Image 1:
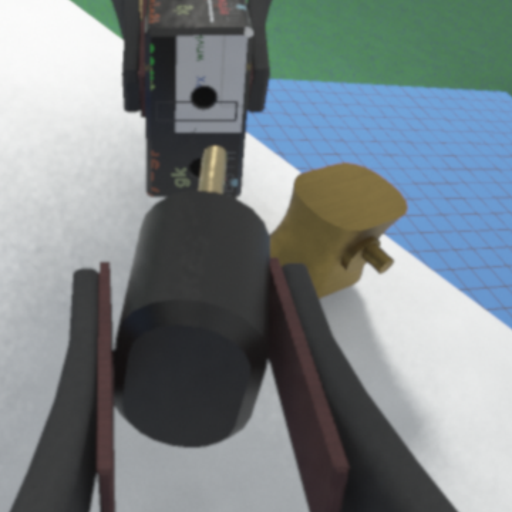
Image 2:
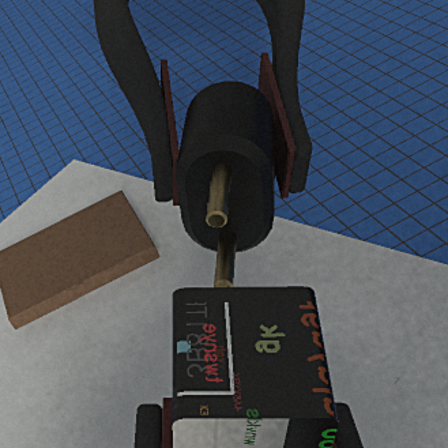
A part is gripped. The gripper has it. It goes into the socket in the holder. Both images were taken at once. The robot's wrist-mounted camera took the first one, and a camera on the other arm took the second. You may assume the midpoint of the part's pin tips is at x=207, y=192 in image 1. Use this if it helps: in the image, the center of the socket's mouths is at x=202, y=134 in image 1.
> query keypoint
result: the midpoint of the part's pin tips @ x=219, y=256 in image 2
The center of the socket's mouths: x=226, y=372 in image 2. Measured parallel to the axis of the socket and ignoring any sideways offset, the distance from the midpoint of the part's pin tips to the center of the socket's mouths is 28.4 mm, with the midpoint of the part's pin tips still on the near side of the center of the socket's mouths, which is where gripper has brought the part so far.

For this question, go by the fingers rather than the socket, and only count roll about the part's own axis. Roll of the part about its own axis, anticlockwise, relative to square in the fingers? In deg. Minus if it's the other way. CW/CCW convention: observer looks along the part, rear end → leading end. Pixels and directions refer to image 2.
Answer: -6
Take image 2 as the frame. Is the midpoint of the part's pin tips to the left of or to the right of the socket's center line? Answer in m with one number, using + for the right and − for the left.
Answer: 0.0003
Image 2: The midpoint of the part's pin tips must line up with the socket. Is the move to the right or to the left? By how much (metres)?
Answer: 0.0003 m left
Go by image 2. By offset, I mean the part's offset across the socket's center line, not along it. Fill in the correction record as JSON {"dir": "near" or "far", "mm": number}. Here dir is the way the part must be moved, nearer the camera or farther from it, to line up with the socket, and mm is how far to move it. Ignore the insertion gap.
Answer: {"dir": "far", "mm": 3.1}
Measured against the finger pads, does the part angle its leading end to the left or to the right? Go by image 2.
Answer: left
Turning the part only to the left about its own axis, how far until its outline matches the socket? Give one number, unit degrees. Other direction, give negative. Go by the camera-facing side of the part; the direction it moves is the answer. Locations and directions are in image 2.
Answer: -7
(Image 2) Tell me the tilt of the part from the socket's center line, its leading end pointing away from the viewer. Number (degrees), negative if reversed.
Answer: -5
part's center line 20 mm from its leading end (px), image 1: x=199, y=262
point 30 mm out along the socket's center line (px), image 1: x=207, y=210
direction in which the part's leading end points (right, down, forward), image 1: [0.21, -0.59, 0.78]
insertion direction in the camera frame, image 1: [0.10, -0.54, 0.84]
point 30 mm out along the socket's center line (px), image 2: x=218, y=260
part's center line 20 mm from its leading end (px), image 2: x=225, y=200
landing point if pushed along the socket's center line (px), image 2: x=227, y=363
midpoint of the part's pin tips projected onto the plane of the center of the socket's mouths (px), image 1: x=202, y=122
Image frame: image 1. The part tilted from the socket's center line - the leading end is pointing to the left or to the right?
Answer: right
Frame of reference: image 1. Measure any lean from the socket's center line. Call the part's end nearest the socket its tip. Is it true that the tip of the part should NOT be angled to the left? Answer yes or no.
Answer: no
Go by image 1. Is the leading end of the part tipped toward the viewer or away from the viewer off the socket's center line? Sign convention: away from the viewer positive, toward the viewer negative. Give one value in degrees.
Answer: -3
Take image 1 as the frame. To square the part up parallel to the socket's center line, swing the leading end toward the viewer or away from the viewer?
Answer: away
